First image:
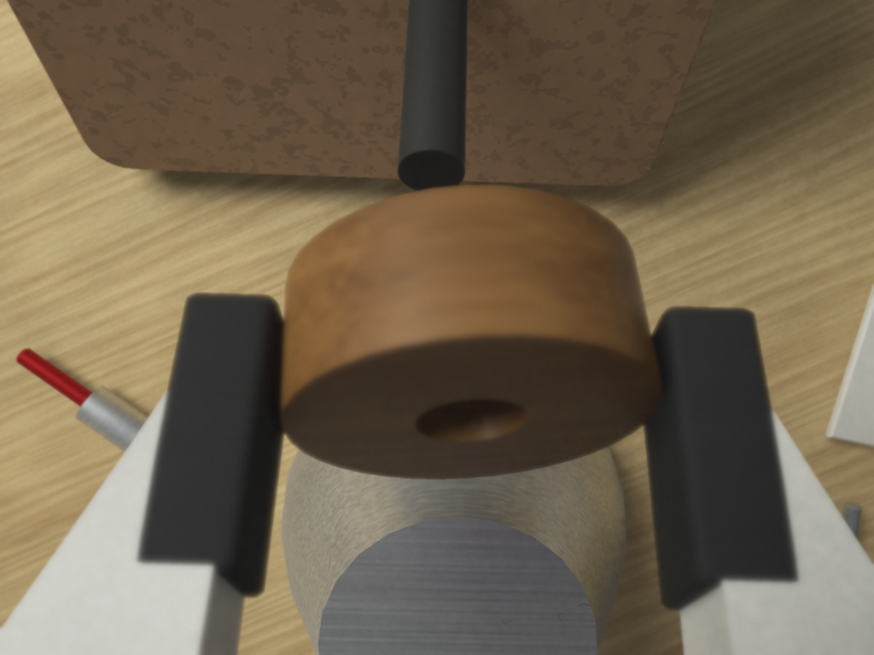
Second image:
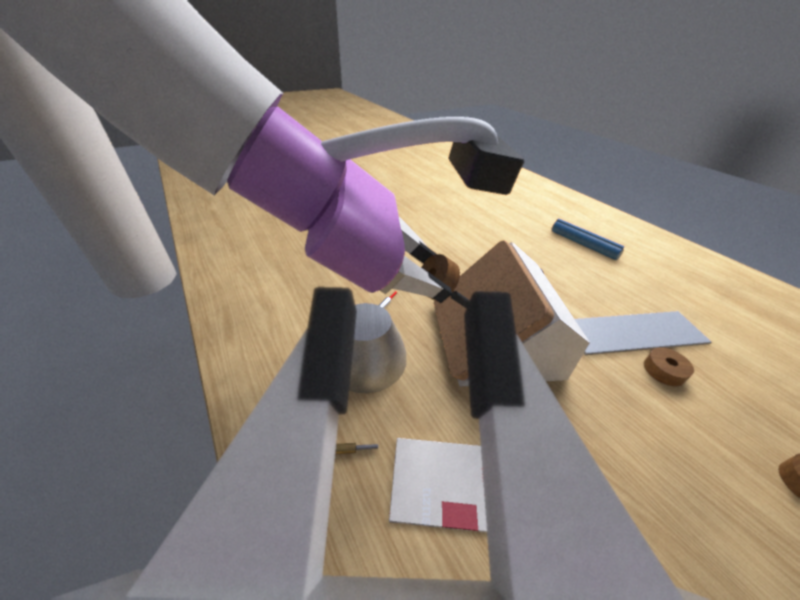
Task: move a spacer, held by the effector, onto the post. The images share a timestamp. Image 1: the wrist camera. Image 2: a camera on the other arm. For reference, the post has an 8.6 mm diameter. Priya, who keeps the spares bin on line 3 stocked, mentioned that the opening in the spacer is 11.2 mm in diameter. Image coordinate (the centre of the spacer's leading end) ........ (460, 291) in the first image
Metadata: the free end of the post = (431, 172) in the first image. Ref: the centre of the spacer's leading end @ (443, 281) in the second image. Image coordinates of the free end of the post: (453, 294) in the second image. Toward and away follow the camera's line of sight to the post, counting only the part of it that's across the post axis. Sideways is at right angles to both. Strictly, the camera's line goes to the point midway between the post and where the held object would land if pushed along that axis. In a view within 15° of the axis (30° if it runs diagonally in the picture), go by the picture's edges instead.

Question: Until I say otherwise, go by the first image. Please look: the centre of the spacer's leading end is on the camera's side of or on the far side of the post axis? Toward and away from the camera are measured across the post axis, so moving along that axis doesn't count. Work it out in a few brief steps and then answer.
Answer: The first image: leading end at (460, 291), post at (431, 172)
The second image: leading end at (443, 281), post at (453, 294)
Let g be the gap along the axis, d the offset away from the first image's camera, and s the offset to the right in the first image
s ≈ 3.8 mm
In the first image it looks 12.3 mm out along the axis: 0.78 g + 0.63 d - 0.01 s = 12.3
In the second image it looks -4.6 mm across the axis (down is positive): 0.91 d + 0.41 s = -4.6
Solving: g = 21.3 mm, d = -6.8 mm
Final answer: Camera's side
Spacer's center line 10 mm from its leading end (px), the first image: (467, 376)
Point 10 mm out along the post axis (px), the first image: (428, 237)
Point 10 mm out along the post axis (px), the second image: (446, 289)
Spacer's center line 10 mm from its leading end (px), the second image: (435, 276)
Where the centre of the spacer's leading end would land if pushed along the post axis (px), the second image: (460, 292)
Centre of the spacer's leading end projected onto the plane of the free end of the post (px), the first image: (463, 137)
